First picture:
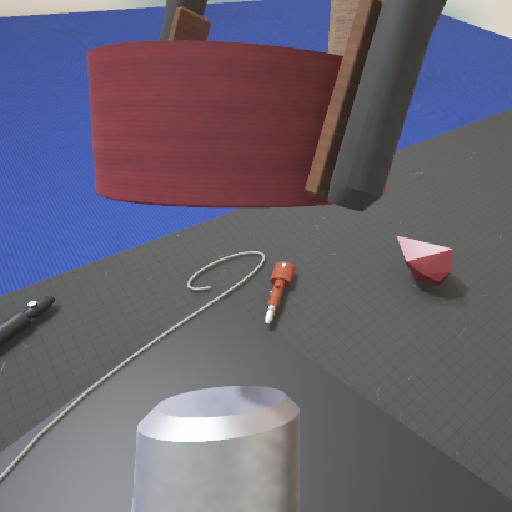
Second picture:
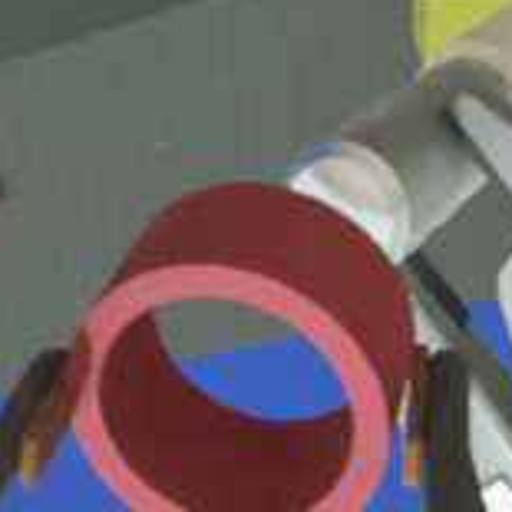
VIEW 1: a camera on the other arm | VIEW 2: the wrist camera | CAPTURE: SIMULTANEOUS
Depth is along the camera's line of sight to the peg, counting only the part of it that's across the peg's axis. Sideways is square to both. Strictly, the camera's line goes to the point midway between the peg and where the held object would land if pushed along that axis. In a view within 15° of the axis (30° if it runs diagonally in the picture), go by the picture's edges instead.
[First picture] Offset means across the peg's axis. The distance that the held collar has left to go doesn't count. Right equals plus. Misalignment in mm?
3.1 mm

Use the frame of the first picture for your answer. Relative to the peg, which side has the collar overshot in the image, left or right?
Right

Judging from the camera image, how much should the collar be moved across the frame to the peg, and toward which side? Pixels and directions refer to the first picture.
3.1 mm toward the left

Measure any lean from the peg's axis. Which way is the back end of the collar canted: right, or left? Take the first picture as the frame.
It's canted left.

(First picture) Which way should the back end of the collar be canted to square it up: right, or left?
It should be canted right.

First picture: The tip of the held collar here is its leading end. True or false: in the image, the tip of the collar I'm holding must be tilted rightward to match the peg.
False

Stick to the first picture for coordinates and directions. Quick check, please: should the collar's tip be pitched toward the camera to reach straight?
Yes

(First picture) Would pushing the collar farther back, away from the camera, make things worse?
No

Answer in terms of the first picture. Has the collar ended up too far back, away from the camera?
No
